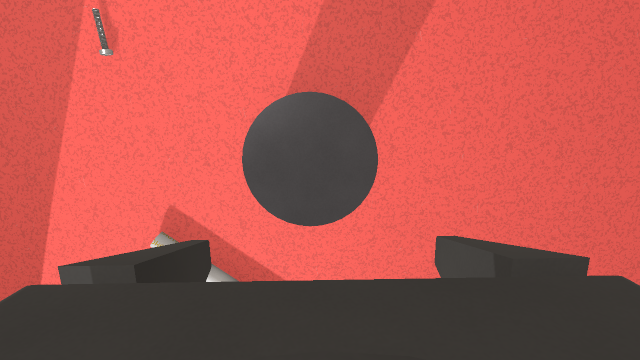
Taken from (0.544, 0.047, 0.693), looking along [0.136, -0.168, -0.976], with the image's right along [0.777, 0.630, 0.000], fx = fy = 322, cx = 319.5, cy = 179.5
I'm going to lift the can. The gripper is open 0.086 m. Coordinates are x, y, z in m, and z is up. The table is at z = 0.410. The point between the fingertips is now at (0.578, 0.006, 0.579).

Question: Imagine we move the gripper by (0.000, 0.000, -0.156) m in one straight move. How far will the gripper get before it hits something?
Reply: About 0.107 m
